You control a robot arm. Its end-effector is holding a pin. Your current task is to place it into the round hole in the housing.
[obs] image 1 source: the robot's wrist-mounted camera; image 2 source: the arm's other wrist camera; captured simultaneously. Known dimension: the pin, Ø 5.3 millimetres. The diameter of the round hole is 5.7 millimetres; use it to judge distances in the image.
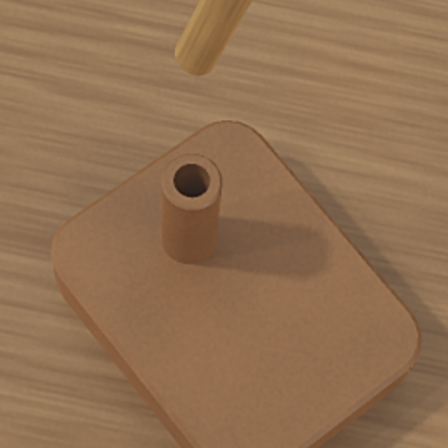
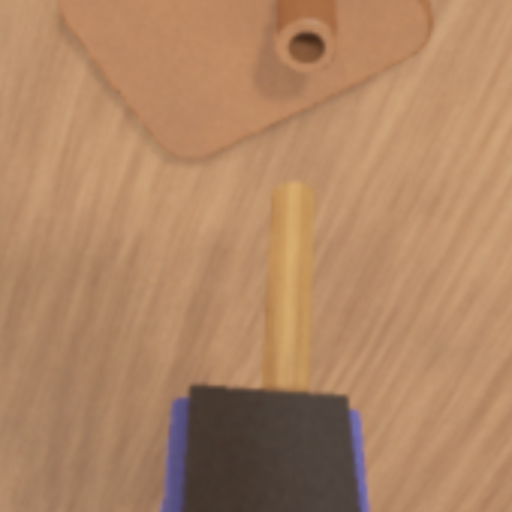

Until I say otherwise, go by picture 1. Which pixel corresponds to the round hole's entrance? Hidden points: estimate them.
[191, 180]

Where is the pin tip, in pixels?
[195, 56]

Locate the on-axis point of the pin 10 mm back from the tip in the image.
[220, 10]

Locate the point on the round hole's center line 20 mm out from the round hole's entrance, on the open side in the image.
[195, 115]

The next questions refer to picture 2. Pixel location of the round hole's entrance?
[306, 47]

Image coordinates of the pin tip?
[293, 194]

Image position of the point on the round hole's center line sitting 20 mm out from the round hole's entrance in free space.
[306, 120]

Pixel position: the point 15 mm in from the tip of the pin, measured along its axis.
[289, 297]

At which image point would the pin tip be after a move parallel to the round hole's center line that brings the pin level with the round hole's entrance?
[295, 43]

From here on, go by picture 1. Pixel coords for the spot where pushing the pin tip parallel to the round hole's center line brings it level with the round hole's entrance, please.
[188, 191]

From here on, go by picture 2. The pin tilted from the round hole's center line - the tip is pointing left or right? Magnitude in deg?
1 degree right

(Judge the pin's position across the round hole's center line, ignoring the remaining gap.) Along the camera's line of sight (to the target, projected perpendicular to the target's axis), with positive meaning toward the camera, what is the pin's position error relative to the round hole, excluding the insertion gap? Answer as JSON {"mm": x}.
{"mm": 1}

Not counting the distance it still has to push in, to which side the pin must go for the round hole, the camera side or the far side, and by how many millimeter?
To the far side, 1 mm.

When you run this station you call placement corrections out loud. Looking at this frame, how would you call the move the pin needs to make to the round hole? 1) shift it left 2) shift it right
2

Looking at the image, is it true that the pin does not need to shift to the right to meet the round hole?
No

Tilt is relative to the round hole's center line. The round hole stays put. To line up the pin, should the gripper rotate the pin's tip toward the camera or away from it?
Rotate the tip 16° away from the camera.

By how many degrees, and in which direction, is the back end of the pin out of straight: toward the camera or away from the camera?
16°, away from the camera

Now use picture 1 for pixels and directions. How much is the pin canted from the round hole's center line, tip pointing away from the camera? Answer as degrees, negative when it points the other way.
-2

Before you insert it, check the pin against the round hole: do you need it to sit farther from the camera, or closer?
Farther

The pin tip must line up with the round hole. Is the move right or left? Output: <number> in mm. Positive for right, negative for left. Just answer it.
0
